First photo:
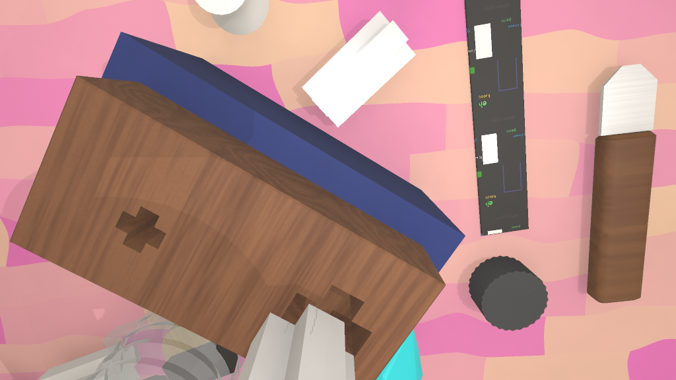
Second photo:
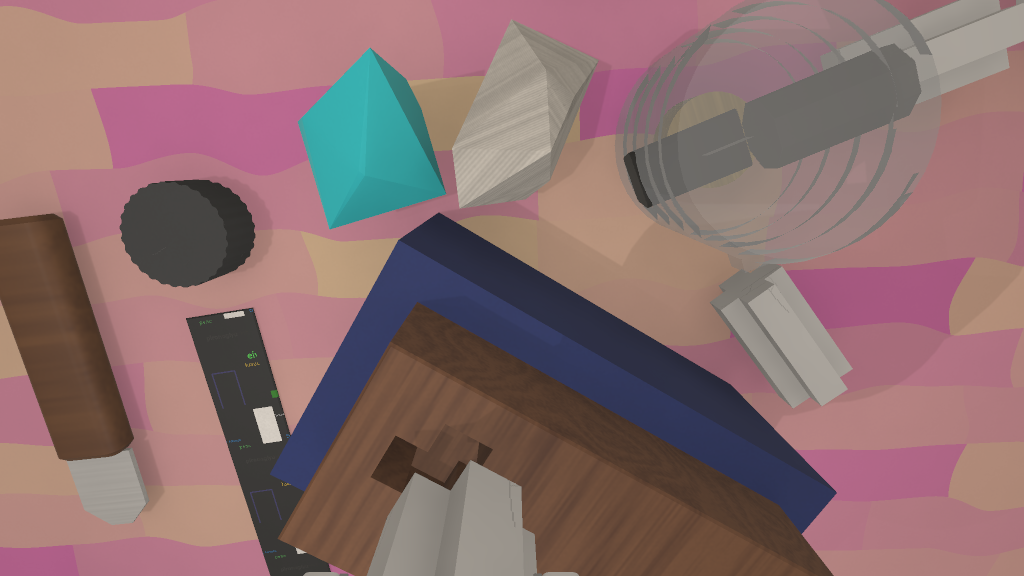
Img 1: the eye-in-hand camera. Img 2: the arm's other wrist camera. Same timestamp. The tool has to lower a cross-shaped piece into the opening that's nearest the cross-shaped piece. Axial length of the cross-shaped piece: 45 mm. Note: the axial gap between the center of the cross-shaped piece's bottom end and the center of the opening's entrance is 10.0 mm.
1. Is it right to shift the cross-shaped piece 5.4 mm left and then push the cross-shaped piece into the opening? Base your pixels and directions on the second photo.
Yes. It's already straight, so go ahead.
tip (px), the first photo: [302, 349]
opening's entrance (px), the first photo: [325, 327]
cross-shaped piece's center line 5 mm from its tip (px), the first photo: [300, 363]
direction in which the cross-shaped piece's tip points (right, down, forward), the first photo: [0.00, -0.24, 0.97]
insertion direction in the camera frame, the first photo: [0.00, -0.24, 0.97]
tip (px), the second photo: [461, 525]
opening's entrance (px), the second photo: [438, 485]
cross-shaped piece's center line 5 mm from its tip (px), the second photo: [458, 546]
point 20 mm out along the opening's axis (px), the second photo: [419, 566]
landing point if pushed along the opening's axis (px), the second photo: [466, 488]
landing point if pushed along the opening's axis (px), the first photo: [306, 324]
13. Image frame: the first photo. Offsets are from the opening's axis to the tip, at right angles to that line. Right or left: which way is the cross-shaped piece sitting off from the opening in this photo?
left
